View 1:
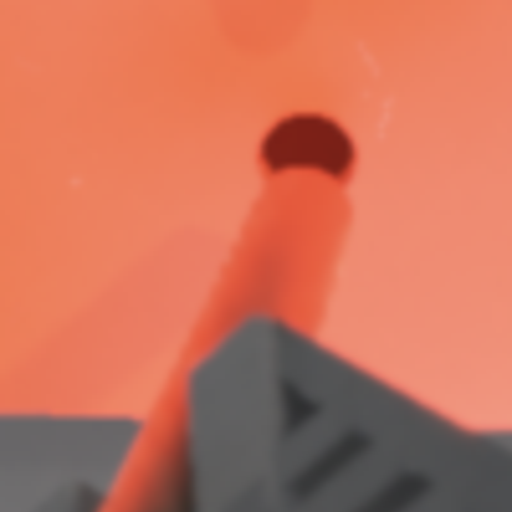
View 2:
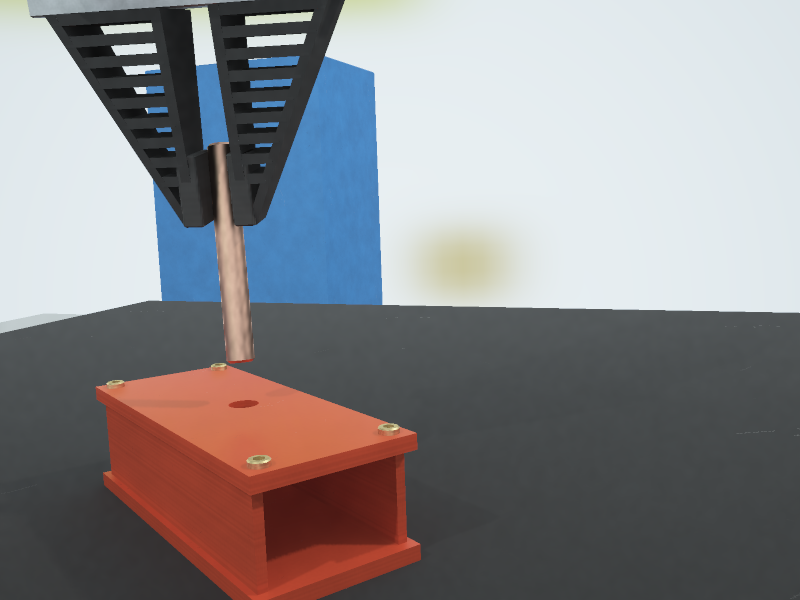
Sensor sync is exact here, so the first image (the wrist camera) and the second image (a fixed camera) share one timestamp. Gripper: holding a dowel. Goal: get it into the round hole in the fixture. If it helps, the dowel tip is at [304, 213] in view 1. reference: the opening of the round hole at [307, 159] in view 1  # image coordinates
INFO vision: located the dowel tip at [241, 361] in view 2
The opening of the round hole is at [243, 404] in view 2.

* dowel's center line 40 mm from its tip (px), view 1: [217, 432]
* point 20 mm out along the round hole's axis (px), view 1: [303, 241]
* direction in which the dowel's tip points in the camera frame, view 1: [0.26, -0.35, 0.90]
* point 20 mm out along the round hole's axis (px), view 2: [239, 342]
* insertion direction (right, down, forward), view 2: [0.03, 0.99, 0.14]
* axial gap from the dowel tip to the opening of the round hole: 13.8 mm
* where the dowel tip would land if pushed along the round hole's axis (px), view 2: [243, 404]
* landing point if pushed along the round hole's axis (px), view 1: [306, 158]

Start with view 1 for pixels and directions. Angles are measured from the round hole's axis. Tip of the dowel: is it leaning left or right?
Right.

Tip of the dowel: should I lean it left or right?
Left.

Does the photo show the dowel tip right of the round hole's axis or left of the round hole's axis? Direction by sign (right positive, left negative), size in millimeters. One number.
0.0

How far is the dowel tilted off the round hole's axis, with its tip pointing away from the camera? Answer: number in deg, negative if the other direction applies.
+1

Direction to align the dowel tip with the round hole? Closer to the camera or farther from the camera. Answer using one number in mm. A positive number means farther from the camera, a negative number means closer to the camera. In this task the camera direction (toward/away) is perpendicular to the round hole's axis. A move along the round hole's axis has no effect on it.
0.0

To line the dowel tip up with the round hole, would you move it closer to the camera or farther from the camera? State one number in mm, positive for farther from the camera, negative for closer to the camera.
0.0
